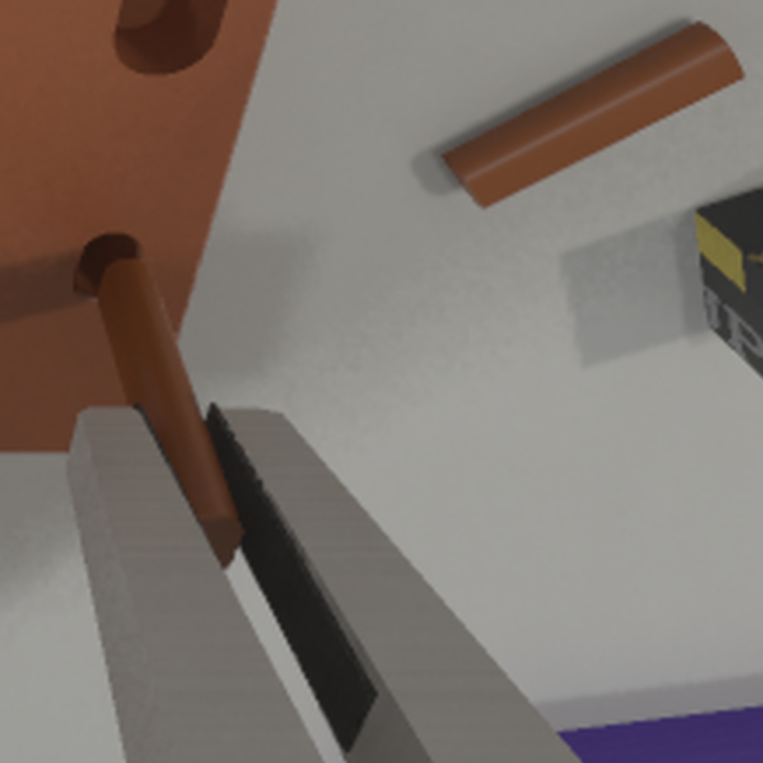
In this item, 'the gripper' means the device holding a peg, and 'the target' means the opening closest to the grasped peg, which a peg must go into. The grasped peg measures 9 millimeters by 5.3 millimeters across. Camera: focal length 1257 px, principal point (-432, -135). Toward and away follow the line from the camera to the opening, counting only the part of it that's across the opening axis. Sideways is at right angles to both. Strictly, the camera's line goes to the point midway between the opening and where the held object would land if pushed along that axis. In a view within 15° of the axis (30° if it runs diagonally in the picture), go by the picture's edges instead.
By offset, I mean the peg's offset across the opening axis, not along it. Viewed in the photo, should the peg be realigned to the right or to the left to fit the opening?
Left
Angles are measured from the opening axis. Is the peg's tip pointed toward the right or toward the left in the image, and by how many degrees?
Toward the right, 8°
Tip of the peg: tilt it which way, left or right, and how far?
8° to the left
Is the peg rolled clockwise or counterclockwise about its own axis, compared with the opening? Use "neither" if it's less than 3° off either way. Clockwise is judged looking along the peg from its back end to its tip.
neither
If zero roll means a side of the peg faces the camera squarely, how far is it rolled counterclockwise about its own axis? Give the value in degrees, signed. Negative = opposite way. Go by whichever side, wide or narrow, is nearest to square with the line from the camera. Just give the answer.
-23
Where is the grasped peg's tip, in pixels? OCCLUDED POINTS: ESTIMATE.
(124, 287)
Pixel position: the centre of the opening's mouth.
(107, 268)
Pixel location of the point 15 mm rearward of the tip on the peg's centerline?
(158, 394)
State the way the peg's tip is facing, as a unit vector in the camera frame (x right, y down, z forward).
[0.15, -0.45, 0.88]
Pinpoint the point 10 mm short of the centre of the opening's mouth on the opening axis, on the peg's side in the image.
(141, 334)
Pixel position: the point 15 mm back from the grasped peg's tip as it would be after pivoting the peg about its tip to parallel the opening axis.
(181, 394)
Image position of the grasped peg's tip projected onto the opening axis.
(118, 289)
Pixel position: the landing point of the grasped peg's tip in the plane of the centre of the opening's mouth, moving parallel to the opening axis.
(113, 266)
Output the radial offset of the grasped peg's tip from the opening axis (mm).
1
